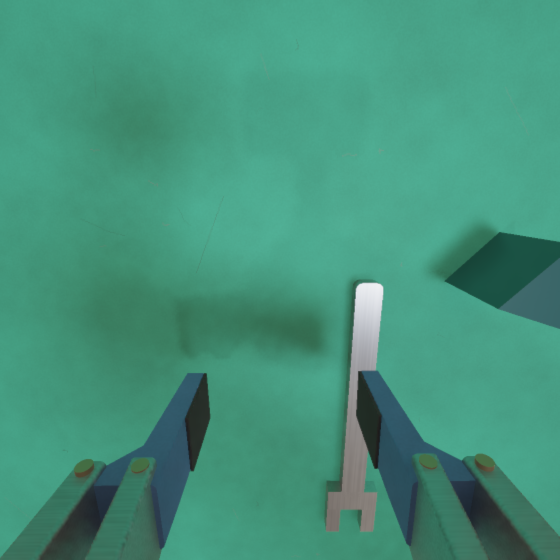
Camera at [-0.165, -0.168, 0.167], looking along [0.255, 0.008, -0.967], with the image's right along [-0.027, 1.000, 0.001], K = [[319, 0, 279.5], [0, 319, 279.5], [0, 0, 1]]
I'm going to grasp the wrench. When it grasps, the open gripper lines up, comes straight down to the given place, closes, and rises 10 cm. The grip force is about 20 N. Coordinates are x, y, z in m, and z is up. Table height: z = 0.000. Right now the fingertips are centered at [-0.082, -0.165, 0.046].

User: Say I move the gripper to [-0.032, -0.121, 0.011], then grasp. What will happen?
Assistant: The fingers miss it, and close on air.
